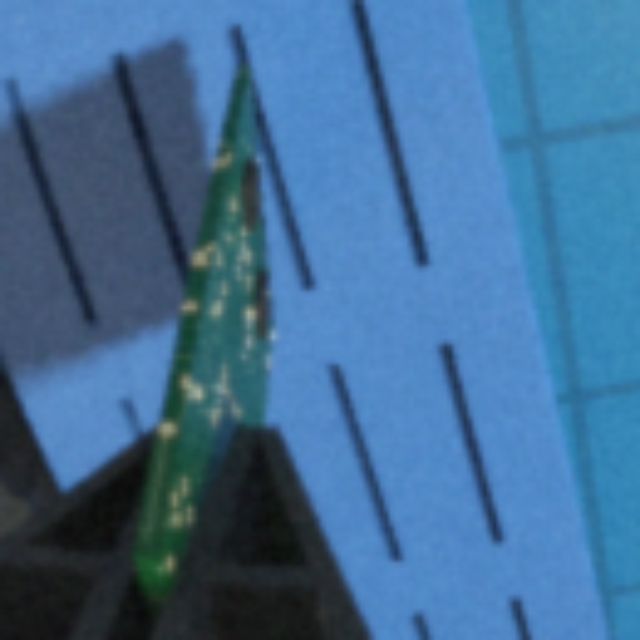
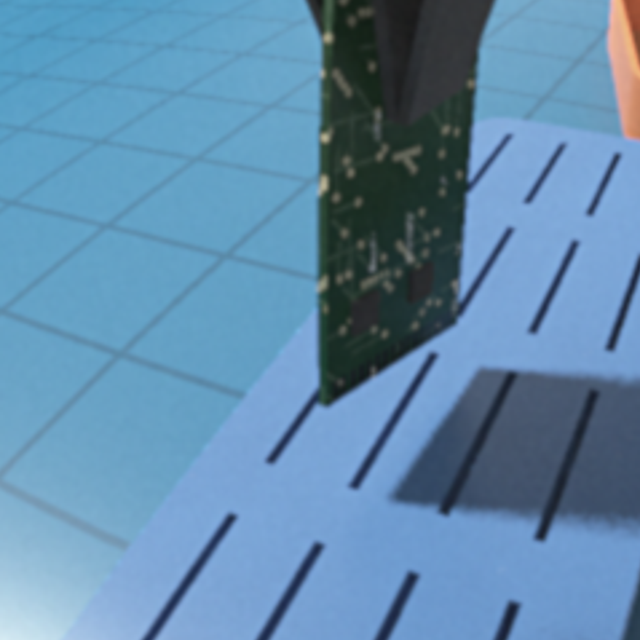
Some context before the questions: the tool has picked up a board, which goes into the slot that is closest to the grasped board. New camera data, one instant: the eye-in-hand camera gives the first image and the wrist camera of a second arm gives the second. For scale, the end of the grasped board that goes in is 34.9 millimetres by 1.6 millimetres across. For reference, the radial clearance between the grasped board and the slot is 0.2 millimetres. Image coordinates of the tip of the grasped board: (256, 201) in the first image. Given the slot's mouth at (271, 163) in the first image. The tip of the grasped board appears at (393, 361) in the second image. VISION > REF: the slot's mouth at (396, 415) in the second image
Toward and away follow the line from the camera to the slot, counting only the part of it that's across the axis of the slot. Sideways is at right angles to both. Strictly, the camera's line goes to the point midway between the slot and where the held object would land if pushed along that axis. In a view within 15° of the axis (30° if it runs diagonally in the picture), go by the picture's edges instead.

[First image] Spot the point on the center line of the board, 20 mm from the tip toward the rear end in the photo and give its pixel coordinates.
(239, 316)
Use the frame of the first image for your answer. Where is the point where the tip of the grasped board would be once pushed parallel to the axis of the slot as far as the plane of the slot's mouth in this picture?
(270, 164)
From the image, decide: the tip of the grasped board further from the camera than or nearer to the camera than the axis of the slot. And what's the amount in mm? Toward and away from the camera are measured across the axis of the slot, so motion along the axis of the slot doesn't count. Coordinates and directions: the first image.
0 mm
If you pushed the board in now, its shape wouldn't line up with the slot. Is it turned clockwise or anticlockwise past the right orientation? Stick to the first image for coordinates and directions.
It's turned clockwise past it.
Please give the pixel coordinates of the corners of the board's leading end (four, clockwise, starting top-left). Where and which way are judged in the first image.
(236, 62), (251, 62), (275, 320), (261, 320)
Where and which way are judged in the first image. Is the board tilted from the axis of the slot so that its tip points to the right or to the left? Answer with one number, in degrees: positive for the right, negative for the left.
-7
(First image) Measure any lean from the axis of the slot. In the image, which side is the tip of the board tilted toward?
Left
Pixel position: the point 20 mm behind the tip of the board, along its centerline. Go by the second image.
(398, 244)
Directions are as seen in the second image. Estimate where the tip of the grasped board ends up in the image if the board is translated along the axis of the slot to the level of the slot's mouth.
(397, 415)
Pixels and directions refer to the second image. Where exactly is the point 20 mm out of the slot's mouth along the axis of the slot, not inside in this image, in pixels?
(390, 320)
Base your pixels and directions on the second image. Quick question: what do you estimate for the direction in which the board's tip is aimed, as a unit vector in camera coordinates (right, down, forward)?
[-0.09, 0.88, 0.47]
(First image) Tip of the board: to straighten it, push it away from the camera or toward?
Away
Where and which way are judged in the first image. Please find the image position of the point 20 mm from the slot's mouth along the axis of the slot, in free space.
(245, 231)
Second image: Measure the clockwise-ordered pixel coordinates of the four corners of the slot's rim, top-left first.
(430, 351), (439, 353), (358, 490), (346, 487)
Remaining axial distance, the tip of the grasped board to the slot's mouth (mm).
12 mm
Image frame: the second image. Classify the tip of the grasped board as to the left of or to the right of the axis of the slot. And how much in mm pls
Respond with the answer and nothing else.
0 mm
